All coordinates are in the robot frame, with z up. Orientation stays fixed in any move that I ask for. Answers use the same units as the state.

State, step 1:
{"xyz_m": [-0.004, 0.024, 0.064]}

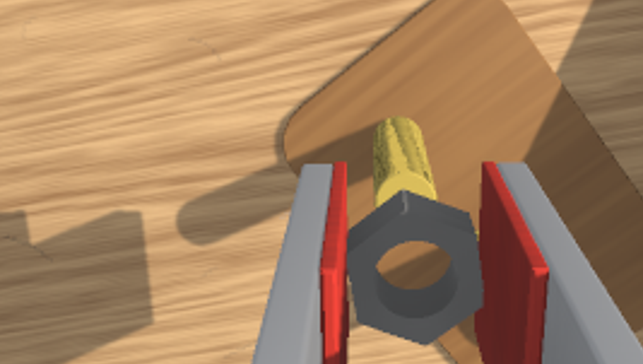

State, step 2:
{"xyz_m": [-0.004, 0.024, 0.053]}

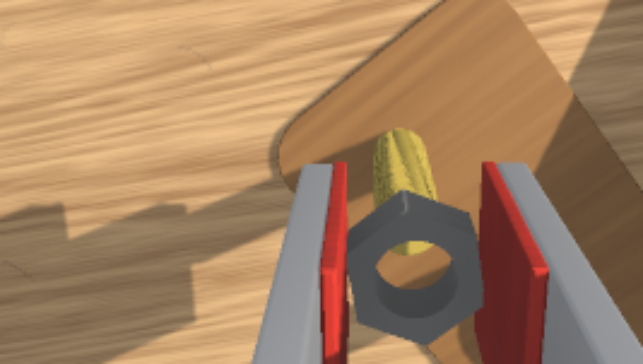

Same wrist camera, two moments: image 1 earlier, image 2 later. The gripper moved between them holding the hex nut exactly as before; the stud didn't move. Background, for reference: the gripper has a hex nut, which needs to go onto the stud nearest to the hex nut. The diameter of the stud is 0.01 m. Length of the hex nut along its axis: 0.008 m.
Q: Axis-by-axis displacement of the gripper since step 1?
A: [0.000, 0.000, -0.011]

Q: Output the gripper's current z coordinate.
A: 0.053 m
